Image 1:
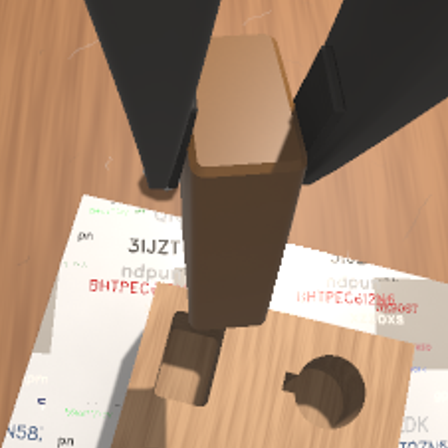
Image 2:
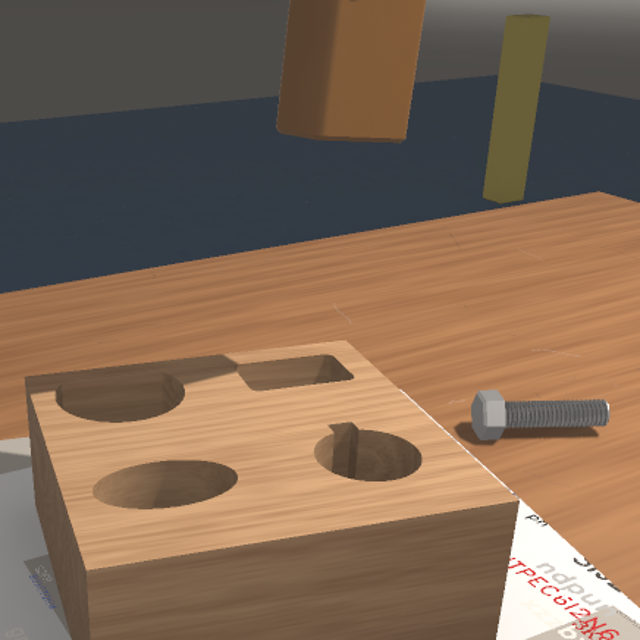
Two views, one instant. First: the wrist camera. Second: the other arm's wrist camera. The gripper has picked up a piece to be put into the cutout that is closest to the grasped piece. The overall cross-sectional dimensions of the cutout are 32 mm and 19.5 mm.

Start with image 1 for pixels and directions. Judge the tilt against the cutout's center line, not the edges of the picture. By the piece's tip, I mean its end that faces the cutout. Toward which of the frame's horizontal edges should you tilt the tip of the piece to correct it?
Toward the top edge

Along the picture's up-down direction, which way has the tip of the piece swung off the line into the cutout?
Downward

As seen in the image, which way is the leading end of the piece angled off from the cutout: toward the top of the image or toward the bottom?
bottom

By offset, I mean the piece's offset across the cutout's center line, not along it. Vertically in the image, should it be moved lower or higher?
Lower

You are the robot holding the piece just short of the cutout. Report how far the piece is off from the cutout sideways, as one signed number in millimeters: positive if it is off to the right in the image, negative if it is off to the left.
+3.9 mm

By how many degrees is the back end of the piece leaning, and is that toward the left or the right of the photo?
3.3°, toward the left.

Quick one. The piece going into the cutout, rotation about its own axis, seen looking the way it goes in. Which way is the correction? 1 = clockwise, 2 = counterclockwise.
1

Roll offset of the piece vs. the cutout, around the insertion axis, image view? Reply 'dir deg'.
ccw 17.7
